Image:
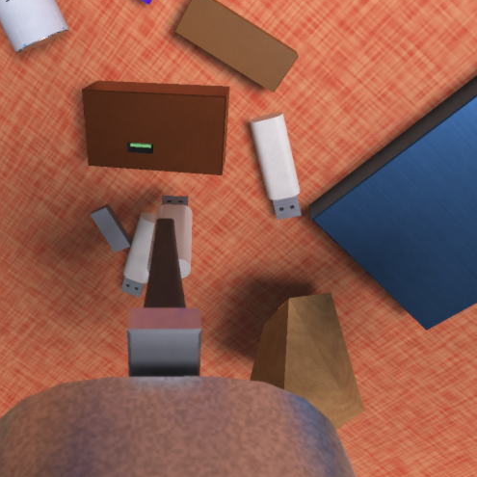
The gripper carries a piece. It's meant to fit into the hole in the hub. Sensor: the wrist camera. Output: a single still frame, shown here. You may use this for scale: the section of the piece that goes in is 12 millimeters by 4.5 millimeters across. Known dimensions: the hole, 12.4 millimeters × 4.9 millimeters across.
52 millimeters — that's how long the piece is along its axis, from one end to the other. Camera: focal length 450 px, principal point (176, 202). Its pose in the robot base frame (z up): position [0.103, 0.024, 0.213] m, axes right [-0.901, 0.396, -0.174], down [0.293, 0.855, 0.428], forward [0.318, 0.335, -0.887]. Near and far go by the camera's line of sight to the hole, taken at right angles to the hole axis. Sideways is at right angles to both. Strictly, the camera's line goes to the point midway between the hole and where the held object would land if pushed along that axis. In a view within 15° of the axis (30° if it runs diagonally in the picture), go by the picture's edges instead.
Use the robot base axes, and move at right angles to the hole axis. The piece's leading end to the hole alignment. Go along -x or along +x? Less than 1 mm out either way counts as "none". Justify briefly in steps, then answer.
Move right ≈ -26.0 mm, along [-0.62, 0.79, 0.00]
Move to the far side ≈ -10.9 mm, along [0.79, 0.62, 0.00]
x: -26.0 × -0.62 + -10.9 × 0.79 = 7.5 mm
=> +x

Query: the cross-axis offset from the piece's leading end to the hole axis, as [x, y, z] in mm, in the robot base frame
[7.5, -27.2, 0.0]

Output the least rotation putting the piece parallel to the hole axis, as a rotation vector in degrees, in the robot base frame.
[5, 6, 0]

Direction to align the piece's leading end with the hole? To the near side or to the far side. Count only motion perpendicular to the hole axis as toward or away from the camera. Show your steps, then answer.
Tip at (175, 199), hole at (140, 148)
Gap along the axis ≈ 6.7 mm
Pushed straight in, it lands at (178, 194)
Its miss has a component of 21.2 px to the far side
Scale that way ≈ 1.94 px/mm
Offset = 21.2 / 1.94 = 10.9 mm
=> Near side

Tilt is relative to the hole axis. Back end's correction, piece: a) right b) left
b

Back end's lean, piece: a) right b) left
a

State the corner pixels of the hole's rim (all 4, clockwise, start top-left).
(126, 142), (153, 143), (153, 153), (127, 152)

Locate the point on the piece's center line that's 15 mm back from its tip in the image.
(174, 216)

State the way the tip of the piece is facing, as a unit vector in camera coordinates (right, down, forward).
[0.05, -0.48, 0.88]

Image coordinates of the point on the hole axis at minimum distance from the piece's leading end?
(136, 152)
